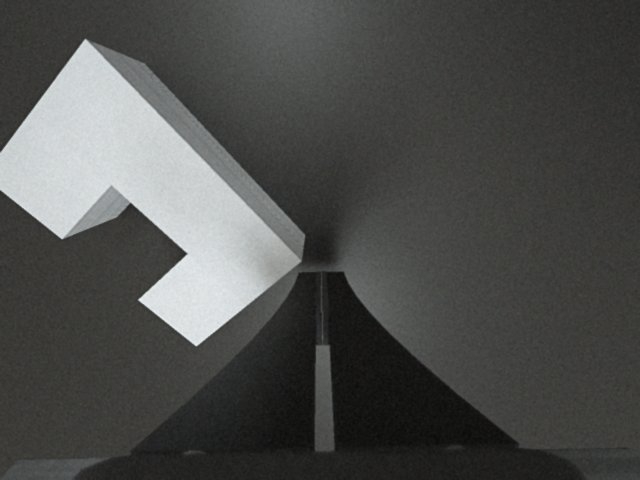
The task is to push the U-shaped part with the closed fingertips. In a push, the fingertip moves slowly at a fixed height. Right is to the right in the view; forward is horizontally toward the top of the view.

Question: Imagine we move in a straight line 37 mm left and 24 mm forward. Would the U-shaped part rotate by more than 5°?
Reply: No
